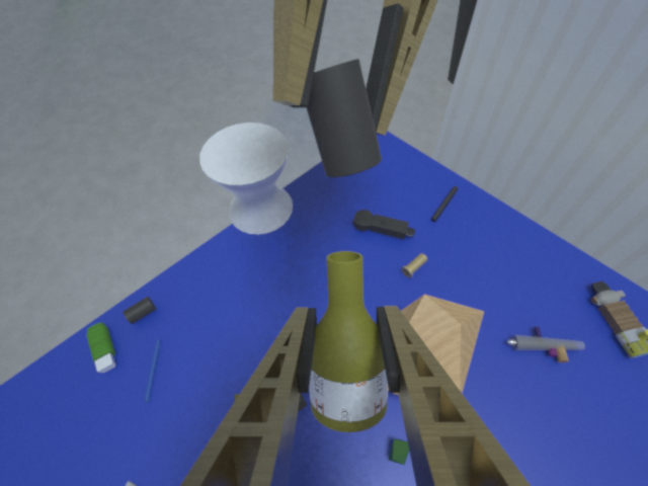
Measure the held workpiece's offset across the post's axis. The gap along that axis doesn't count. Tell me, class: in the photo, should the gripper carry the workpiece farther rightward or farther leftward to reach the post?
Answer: It should carry it farther leftward.
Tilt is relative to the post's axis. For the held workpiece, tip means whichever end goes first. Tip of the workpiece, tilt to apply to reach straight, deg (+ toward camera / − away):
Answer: 8°
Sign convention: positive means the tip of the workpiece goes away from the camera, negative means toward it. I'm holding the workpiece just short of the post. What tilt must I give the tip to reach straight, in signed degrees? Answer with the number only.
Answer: -8
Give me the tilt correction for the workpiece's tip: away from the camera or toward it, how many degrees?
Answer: Toward the camera, 8°
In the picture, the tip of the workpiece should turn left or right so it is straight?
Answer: left
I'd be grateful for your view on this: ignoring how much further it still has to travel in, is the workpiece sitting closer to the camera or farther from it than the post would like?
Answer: farther
